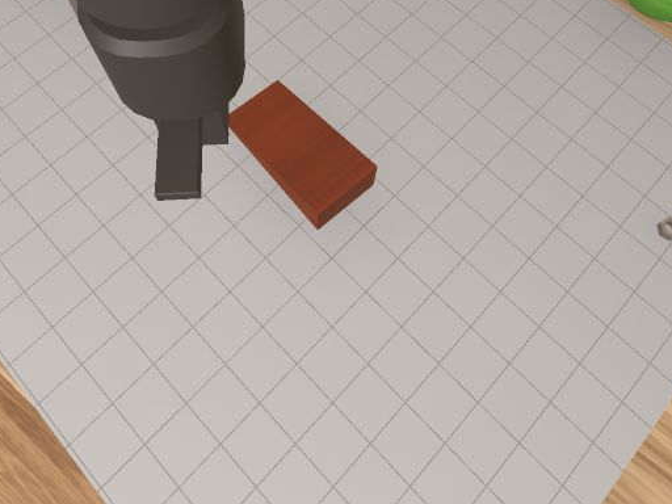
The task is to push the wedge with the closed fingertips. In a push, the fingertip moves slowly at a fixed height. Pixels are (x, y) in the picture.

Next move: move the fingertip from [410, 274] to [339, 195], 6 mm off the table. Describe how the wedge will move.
It slides along with almost no turn.
